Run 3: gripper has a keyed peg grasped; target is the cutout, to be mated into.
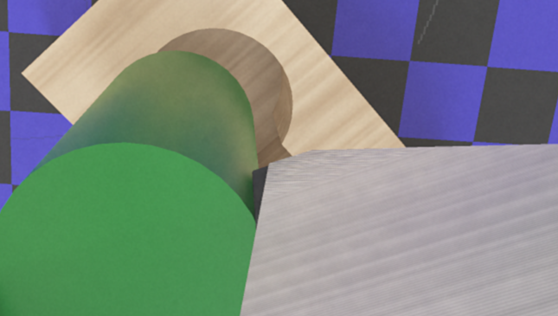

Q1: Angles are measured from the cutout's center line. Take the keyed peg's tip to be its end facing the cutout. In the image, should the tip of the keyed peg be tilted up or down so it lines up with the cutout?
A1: up
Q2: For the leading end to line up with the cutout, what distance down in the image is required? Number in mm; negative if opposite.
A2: -1.4
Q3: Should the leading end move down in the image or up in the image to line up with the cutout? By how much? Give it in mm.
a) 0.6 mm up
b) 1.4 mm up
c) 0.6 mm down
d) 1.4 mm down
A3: b
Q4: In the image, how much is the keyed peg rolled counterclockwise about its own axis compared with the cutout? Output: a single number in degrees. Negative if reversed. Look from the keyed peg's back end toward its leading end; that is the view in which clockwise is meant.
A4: -23
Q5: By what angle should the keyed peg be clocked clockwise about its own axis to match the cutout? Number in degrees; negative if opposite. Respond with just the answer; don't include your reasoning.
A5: -23
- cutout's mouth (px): [214, 107]
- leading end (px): [176, 127]
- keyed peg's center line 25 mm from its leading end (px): [164, 166]
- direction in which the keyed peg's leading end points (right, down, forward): [0.00, -0.28, 0.96]
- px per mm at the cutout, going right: 4.7
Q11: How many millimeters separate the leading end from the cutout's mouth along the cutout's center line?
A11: Unclear from nearly end-on: about 0 to 16 mm. A look from the side would help.
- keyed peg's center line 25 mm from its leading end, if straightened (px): [168, 170]
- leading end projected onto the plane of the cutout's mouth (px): [179, 113]
